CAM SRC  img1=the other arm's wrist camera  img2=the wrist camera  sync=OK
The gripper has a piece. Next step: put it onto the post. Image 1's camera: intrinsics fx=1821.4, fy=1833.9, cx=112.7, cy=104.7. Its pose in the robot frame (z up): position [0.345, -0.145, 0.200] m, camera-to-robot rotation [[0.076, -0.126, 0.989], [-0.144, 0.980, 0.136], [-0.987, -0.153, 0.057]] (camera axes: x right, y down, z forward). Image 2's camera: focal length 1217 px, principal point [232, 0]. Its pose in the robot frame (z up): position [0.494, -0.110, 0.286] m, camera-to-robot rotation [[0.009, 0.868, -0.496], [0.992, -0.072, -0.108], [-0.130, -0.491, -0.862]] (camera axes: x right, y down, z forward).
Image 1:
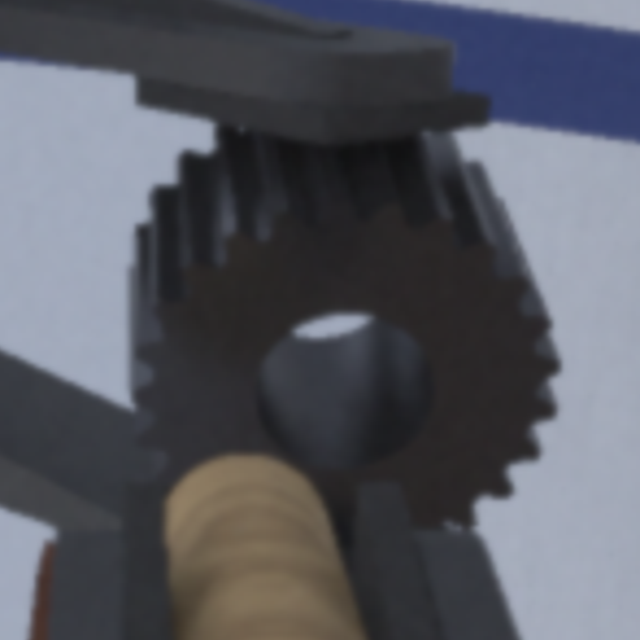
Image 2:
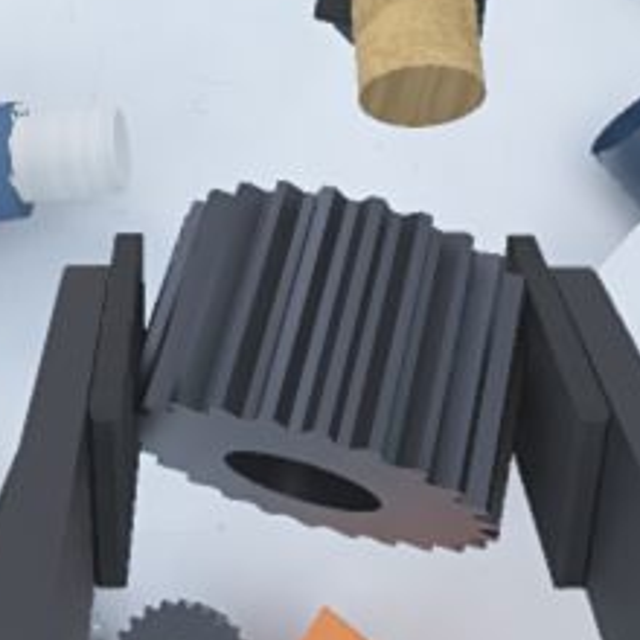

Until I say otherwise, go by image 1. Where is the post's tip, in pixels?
[243, 537]

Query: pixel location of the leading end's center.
[345, 393]

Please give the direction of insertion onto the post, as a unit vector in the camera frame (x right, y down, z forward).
[0.00, 0.14, -0.99]

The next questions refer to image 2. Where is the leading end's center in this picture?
[354, 270]

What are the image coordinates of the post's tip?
[422, 97]

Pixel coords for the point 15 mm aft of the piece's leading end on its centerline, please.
[308, 454]

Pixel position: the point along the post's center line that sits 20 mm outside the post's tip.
[445, 338]

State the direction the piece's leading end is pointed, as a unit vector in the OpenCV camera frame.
[0.28, -0.80, 0.53]

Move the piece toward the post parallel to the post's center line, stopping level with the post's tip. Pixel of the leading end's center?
[347, 140]

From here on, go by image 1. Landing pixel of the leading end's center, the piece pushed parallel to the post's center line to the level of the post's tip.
[369, 451]

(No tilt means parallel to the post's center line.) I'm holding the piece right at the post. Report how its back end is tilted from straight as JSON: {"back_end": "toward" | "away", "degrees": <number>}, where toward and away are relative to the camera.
{"back_end": "toward", "degrees": 15.6}

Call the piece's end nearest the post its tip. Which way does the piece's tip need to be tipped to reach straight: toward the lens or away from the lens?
Toward the lens, by 15.6°.

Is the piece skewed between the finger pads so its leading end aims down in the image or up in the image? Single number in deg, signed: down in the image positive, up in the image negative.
16.4

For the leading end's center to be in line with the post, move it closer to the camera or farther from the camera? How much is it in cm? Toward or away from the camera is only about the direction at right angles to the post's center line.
farther, 0.3 cm

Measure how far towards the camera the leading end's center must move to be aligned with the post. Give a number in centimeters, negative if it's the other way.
-0.3

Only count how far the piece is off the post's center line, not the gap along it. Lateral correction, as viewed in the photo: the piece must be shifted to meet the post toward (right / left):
Left

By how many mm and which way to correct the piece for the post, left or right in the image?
9 mm left

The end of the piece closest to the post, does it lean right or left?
It leans left.

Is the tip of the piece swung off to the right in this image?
No.

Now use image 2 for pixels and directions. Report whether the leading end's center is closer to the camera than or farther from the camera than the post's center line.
farther
